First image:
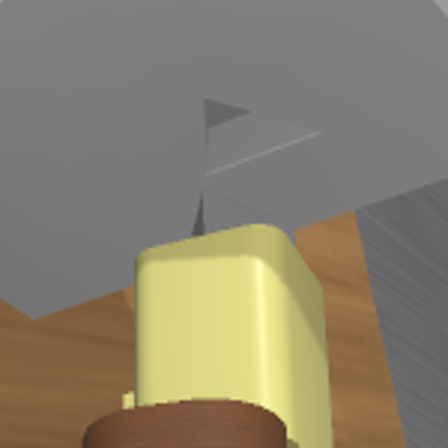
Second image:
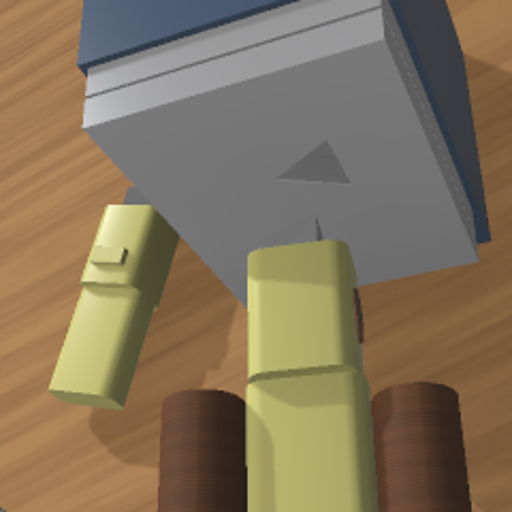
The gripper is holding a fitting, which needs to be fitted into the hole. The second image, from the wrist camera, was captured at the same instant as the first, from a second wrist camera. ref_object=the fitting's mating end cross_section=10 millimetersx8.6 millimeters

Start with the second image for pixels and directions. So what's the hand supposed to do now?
Twist the fitting 9.8° anticlockwise, as seen from its tail end. Move the fitting 2.8 mm to the right and 1.1 mm toward the viewer. Then guide it straight in.
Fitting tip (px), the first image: [228, 219]
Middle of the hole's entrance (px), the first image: [243, 136]
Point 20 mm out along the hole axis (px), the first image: [251, 330]
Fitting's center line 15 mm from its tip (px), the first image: [233, 374]
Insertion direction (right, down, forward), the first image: [0.00, -0.88, 0.48]
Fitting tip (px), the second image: [301, 233]
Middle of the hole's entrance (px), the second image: [318, 169]
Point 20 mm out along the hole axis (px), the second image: [324, 286]
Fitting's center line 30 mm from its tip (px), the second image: [309, 429]
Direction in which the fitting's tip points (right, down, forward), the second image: [-0.01, -0.88, 0.48]
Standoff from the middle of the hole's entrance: 10.4 mm
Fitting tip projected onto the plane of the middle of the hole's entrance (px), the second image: [299, 174]
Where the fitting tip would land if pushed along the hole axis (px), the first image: [224, 120]
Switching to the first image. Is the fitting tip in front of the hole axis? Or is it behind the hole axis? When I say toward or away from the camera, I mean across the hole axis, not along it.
In front
